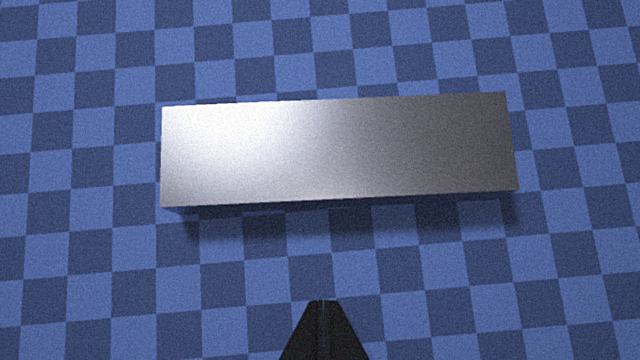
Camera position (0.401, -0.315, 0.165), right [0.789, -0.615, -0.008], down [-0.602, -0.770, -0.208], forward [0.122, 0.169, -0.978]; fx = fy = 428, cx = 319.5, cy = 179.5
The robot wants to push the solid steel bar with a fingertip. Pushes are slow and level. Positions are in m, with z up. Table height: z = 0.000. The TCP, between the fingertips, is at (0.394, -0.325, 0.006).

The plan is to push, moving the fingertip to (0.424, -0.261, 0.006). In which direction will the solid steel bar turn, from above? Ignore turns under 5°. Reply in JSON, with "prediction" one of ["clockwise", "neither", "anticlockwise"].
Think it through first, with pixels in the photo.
The push goes from (323, 306) to (282, 122).
In the photo, it goes mostly up.
The center of mass is at (336, 155).
The push's line passes left of the center of mass.
Pushing up, left of the center of mass, turns it clockwise.
Answer: {"prediction": "clockwise"}
